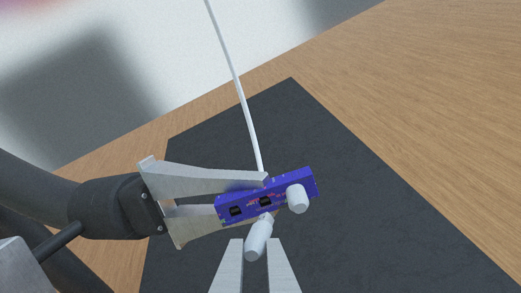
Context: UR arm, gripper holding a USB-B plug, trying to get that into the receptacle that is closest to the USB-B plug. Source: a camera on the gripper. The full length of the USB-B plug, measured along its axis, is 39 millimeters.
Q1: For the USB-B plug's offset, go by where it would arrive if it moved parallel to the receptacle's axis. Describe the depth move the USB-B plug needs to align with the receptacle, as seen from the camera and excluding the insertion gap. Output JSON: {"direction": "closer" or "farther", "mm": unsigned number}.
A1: {"direction": "closer", "mm": 1.2}
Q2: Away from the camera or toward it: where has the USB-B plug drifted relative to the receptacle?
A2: Away from it
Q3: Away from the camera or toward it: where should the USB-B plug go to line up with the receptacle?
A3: Toward it
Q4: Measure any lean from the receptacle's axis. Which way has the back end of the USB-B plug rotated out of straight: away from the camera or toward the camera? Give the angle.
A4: Away from the camera, 4°
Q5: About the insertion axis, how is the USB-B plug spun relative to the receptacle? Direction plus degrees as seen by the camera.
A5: CCW 12°
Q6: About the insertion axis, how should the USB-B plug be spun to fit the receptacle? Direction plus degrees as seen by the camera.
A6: CW 12°
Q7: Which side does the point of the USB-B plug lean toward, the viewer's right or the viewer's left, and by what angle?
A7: The viewer's right, 15°
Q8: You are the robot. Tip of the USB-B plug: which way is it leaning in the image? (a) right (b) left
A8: a
